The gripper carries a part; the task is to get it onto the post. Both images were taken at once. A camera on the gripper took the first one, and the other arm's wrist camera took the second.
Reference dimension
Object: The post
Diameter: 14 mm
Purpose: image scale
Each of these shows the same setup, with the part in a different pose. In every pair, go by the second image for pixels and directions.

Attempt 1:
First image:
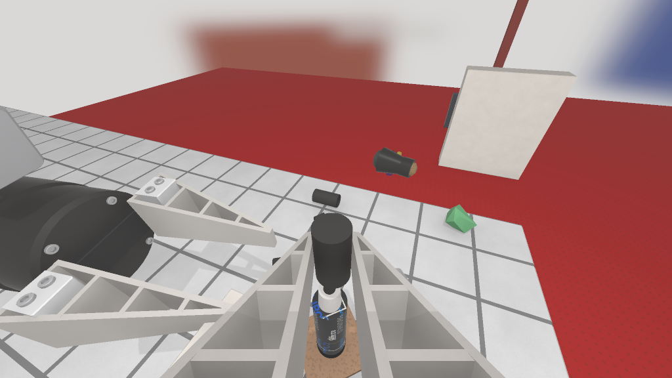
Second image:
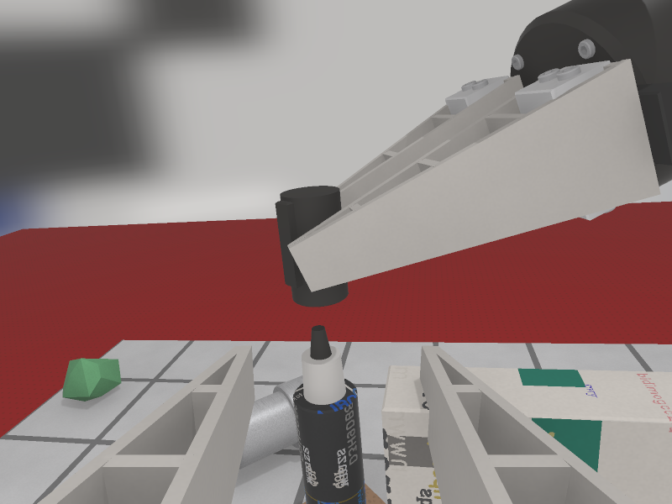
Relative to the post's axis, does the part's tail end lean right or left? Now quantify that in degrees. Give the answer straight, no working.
0°
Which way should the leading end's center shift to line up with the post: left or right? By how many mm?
left, 1.8 mm
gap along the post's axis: 9.9 mm

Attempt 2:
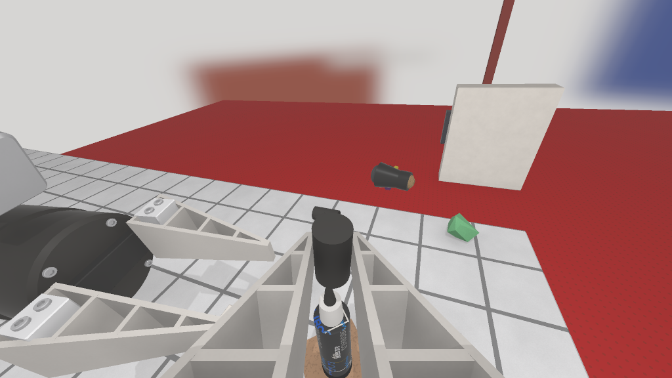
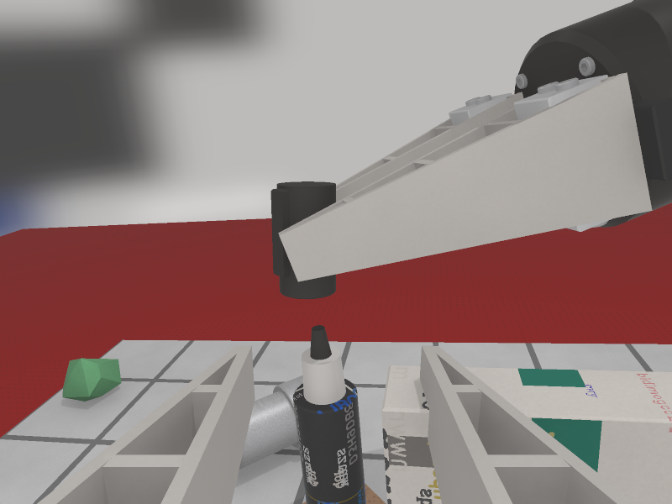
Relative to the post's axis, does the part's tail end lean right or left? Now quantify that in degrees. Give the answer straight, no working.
right, 5°
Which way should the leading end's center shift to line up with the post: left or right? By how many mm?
right, 2.0 mm
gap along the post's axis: 12.0 mm

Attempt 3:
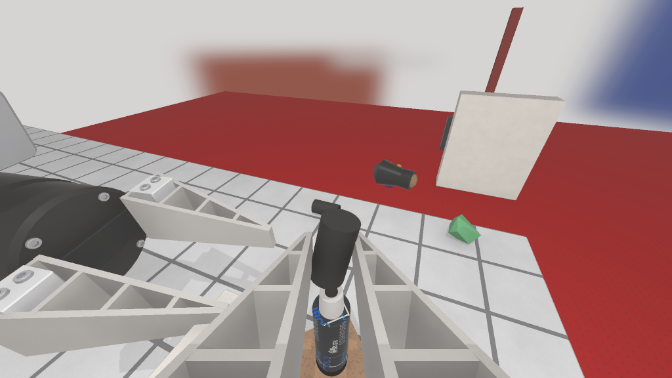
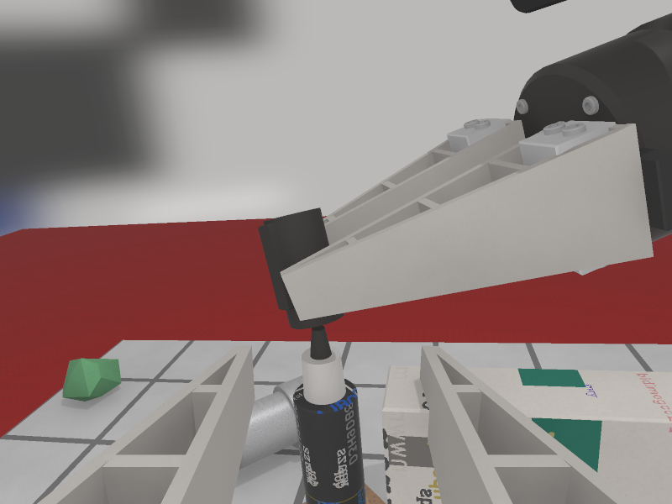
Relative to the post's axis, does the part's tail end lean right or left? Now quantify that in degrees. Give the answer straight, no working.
left, 8°
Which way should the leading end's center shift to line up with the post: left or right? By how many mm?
left, 0.2 mm
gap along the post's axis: 4.0 mm

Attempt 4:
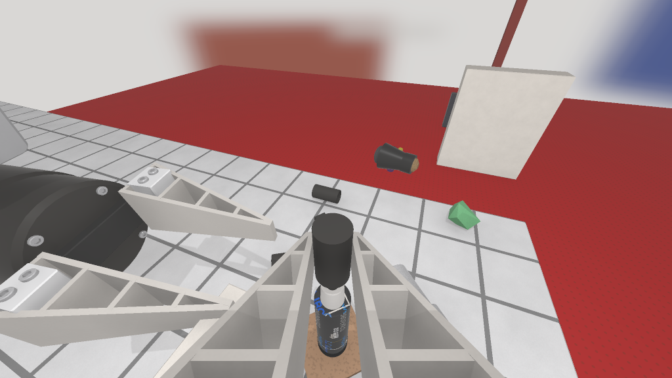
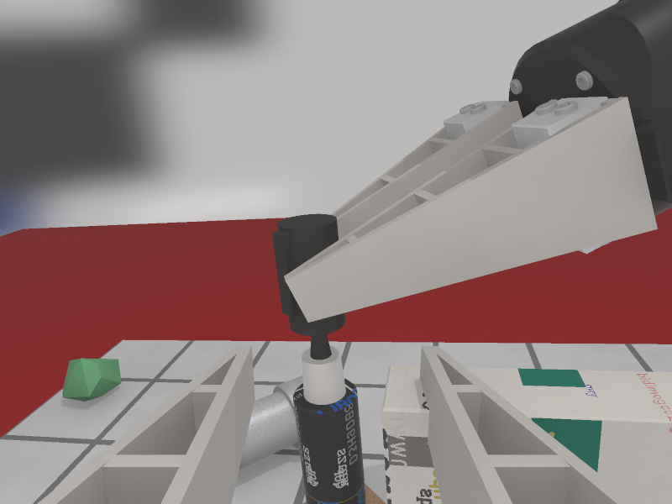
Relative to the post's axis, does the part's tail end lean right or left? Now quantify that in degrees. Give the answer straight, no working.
0°
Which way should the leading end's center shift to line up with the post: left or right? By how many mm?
0.0 mm
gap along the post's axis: 1.6 mm
